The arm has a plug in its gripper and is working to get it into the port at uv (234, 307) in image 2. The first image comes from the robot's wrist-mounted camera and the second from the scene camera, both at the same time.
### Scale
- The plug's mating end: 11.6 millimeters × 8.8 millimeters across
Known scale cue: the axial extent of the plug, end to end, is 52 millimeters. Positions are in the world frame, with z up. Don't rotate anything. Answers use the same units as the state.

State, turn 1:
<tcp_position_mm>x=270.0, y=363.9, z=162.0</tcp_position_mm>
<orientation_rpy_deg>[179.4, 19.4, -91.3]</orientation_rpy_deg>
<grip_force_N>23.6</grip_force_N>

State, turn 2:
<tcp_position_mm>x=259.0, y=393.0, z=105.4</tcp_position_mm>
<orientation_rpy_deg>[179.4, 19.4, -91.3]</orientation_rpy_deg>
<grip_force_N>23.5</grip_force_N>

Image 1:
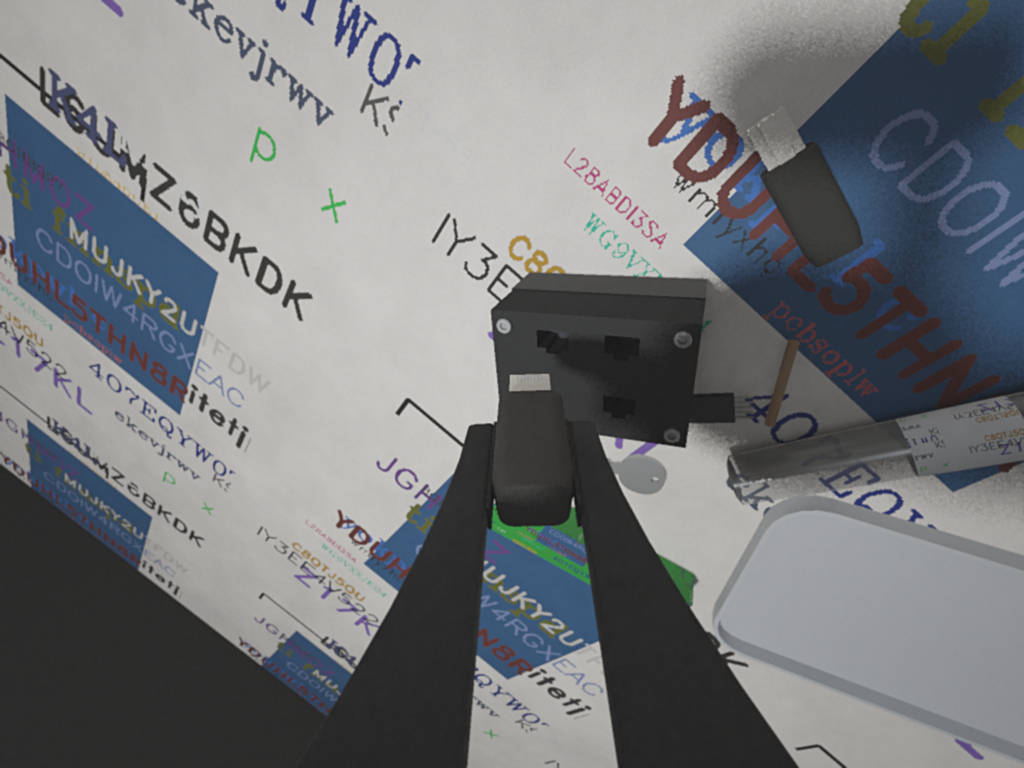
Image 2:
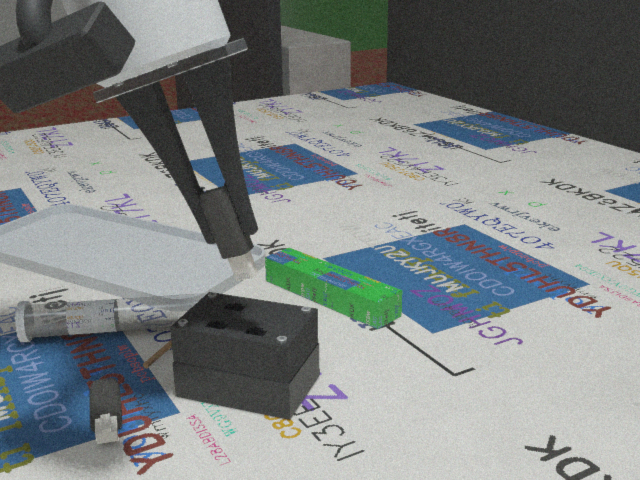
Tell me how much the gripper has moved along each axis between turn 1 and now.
x=-11.0, y=29.1, z=-56.6
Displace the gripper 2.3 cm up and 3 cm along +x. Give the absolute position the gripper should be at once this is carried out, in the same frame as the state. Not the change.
x=289.0, y=393.0, z=128.4
